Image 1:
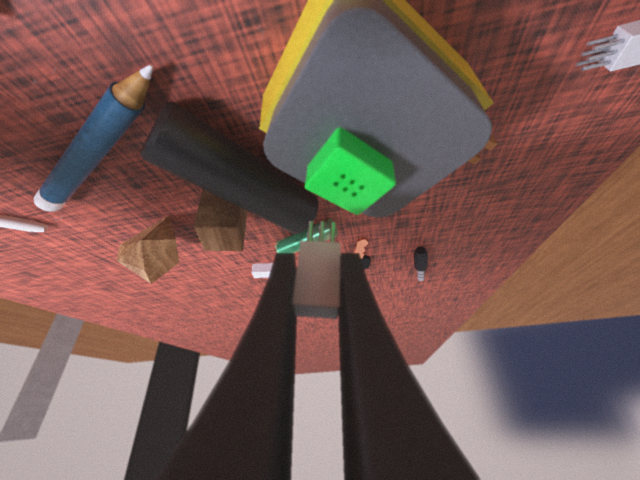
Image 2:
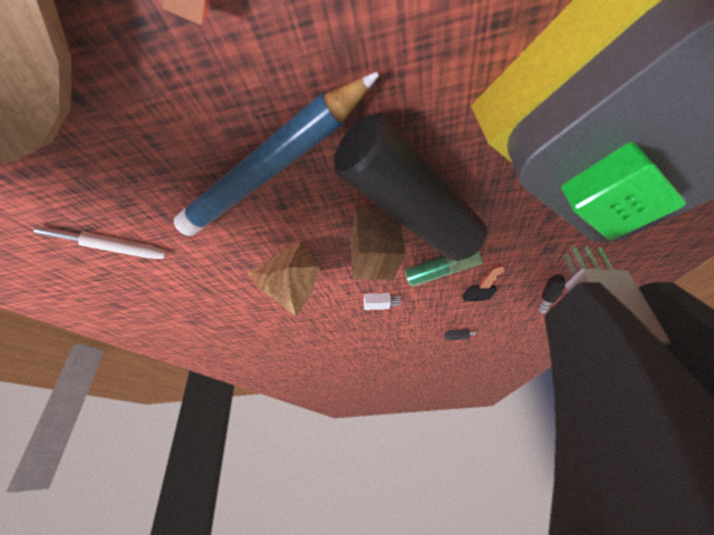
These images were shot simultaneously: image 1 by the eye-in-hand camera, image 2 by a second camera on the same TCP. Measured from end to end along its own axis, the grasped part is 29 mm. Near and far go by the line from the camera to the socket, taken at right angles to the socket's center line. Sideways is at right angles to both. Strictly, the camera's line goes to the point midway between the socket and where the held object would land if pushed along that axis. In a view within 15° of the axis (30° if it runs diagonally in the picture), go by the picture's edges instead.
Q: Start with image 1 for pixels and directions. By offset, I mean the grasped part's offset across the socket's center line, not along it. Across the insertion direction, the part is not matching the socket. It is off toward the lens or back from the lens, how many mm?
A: Back from the lens, 11.5 mm.
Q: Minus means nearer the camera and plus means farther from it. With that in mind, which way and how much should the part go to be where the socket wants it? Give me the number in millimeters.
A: -11.5 mm
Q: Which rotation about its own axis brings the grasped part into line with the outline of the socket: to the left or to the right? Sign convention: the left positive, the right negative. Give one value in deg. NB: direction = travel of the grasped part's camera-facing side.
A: -33
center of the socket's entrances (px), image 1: (349, 186)
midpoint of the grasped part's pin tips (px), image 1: (322, 226)
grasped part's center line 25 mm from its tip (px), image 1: (316, 299)
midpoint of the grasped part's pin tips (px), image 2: (581, 252)
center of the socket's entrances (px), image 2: (628, 207)
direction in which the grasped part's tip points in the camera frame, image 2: [0.07, -0.80, 0.60]
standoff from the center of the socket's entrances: 6.3 mm
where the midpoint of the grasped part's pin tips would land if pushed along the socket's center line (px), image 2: (573, 235)
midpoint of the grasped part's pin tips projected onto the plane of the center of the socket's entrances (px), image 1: (323, 211)
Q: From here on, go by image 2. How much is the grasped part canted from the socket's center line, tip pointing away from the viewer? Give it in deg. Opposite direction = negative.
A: 0
